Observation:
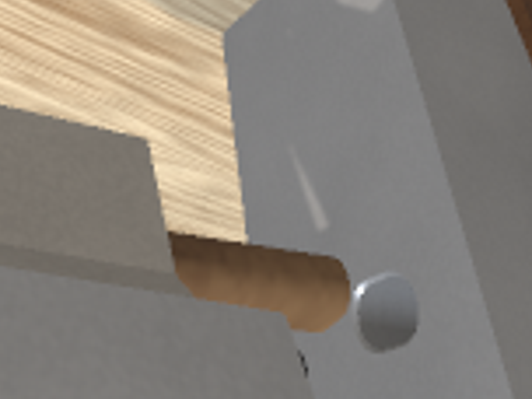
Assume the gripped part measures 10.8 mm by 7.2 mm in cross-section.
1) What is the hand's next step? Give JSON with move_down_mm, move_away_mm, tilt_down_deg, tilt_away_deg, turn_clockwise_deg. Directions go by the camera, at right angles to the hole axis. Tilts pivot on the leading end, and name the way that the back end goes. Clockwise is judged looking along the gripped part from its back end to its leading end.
{"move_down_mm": 0.9, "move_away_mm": 2.8, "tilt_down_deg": -1, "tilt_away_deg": -3, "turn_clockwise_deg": 8}
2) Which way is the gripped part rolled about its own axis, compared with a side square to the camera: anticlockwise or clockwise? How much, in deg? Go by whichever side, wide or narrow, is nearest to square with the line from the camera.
Anticlockwise, 26.7°
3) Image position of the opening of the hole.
(383, 311)
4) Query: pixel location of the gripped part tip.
(324, 294)
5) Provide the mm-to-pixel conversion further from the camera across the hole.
5.5
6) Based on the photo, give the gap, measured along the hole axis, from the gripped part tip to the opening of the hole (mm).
11.6 mm
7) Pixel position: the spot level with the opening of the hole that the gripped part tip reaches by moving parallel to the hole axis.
(399, 306)
